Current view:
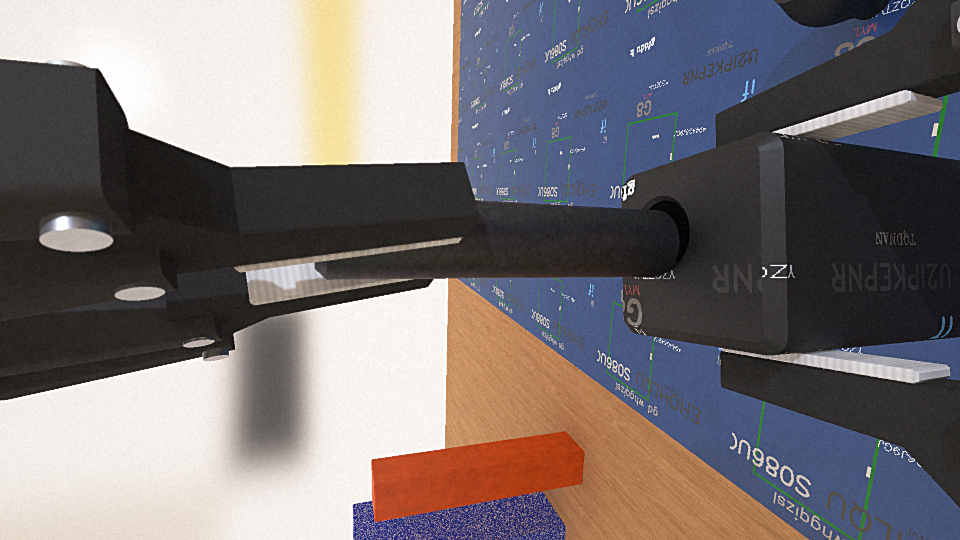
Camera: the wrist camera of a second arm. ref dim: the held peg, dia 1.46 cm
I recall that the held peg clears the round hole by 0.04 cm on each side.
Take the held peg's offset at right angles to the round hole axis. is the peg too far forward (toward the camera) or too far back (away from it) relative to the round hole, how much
too far forward, 0.7 mm
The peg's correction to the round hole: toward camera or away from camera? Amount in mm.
Away from camera, 0.7 mm.
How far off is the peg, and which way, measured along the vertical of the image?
1.9 mm toward the bottom
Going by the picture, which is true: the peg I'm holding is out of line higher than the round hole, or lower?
lower
